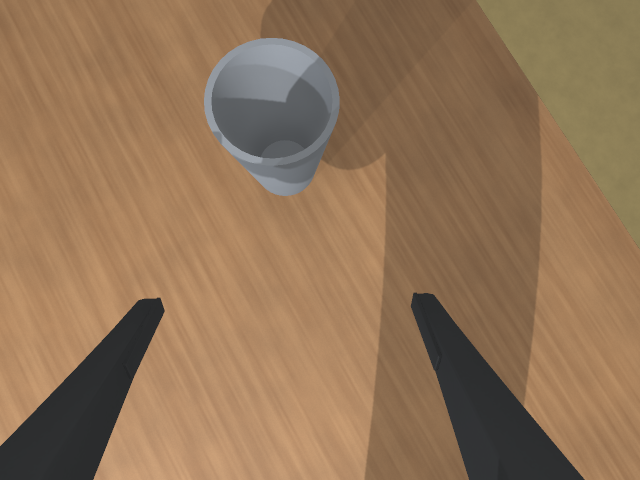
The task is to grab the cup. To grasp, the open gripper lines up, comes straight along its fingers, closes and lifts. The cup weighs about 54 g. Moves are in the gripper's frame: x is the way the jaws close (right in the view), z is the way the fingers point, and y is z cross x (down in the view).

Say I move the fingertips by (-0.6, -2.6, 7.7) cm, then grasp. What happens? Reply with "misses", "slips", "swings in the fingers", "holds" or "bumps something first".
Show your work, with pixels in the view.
Open fingertips: (189, 164) and (370, 163)
Their height above the table: 7.4 cm
Way in: clear.
The fingers overlap it by 1.6 cm from their tips.
They meet a corner or a slope.
That's too steep for friction to hold.
Answer: slips

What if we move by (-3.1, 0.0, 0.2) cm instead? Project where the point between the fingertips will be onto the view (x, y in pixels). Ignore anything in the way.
(209, 298)

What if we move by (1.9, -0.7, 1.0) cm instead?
(336, 270)

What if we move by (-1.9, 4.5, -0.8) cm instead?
(248, 390)

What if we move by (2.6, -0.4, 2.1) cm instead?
(351, 259)
